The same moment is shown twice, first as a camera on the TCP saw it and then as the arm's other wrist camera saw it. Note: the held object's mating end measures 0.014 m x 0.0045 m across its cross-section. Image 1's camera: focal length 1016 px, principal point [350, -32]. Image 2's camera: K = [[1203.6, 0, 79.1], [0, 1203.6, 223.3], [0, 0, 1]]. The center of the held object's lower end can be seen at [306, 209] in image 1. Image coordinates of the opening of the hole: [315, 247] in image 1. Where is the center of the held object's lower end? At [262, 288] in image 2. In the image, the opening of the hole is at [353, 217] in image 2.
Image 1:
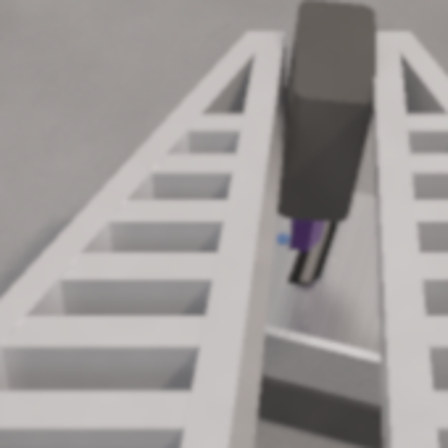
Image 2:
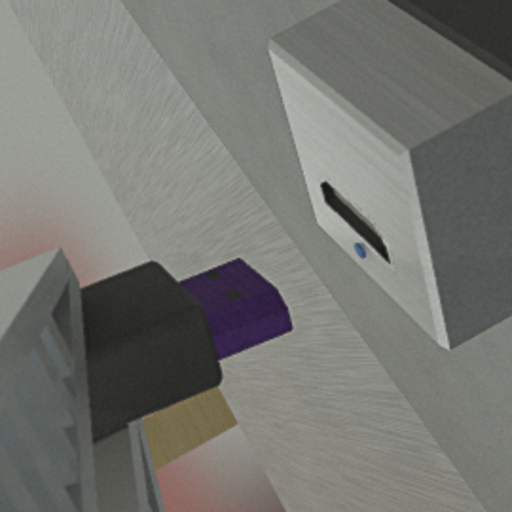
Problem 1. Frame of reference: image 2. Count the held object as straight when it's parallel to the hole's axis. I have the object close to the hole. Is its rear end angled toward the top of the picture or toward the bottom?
Top

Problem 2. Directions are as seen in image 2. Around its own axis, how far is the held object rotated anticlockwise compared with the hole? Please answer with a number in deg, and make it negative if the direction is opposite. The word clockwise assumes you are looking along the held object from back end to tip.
15.1

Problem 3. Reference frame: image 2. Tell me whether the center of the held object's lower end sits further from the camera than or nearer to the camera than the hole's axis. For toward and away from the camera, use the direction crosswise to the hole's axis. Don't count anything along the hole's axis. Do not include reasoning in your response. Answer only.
nearer

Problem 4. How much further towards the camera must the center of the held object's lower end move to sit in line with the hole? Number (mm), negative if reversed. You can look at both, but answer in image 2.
-2.1

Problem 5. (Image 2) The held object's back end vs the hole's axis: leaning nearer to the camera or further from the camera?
nearer

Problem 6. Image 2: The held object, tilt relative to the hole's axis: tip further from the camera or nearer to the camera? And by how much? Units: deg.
further, 4.5 deg

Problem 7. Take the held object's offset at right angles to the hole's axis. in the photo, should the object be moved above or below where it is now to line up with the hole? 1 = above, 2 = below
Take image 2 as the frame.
1

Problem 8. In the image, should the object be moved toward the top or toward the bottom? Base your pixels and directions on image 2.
Top

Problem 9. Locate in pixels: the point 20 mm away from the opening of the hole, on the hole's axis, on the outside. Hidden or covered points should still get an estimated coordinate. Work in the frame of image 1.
[312, 165]

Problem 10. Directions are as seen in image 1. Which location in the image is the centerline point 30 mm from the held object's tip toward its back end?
[332, 67]

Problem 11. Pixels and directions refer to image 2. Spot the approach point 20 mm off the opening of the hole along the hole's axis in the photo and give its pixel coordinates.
[199, 300]

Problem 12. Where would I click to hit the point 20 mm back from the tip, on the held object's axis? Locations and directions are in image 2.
[96, 355]

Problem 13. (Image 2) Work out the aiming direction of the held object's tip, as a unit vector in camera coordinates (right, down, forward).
[0.92, -0.35, 0.15]

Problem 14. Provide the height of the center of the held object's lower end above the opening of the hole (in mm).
13.5 mm

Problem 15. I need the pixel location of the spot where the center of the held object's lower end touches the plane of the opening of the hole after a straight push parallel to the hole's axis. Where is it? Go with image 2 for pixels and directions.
[367, 231]

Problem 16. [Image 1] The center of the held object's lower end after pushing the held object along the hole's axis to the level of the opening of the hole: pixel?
[308, 263]
